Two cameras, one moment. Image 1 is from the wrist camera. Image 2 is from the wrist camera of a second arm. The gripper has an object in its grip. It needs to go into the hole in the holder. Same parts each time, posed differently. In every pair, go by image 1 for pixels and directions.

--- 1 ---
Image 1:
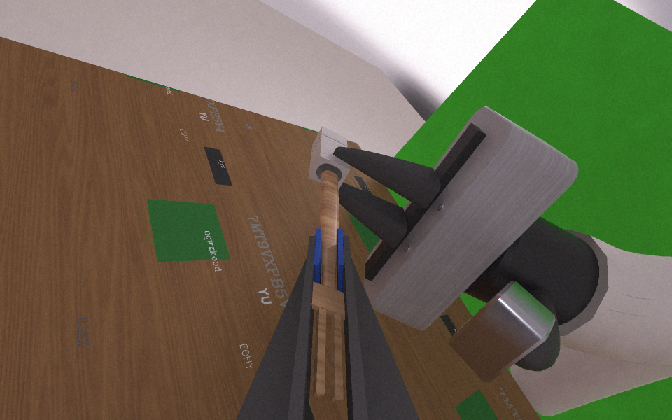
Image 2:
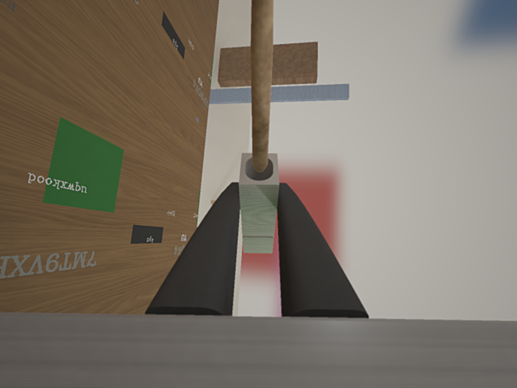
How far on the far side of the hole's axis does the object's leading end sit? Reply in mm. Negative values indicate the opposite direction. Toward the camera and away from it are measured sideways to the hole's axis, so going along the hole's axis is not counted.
-0.2
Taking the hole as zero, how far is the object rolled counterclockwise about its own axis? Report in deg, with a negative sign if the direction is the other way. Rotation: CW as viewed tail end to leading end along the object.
0
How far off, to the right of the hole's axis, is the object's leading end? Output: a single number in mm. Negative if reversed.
+0.2
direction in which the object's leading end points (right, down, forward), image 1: [-0.01, -0.53, 0.85]

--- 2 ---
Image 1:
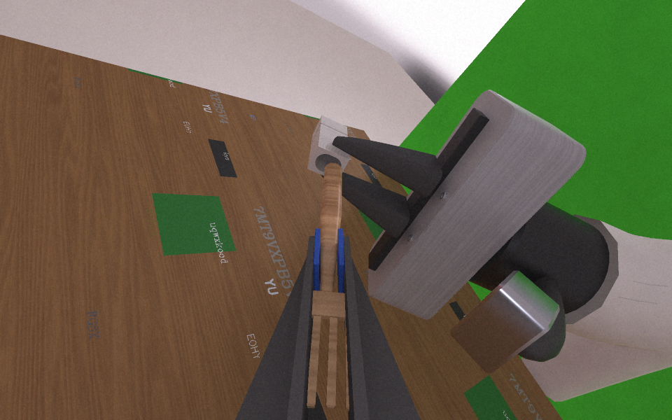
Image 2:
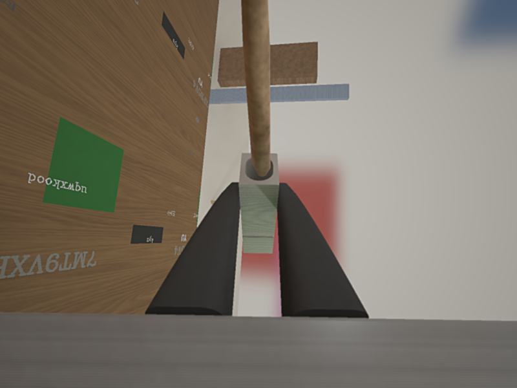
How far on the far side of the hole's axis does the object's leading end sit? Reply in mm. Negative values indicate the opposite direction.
+0.5
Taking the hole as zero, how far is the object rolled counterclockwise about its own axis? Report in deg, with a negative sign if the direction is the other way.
+19
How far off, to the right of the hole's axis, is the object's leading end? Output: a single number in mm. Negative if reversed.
+3.1
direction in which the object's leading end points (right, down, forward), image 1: [0.02, -0.59, 0.80]

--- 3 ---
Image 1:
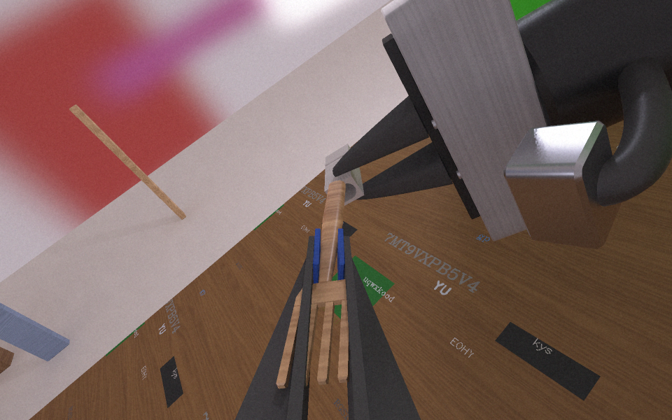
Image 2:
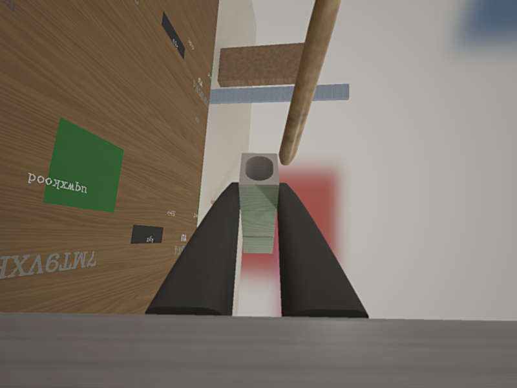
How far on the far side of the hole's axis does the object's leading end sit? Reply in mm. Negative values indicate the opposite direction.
-9.8
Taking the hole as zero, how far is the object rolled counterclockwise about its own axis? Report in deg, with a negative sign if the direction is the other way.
-20
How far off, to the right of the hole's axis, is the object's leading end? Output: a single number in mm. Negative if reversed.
-3.9
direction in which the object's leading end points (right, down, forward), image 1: [0.06, -0.45, 0.89]
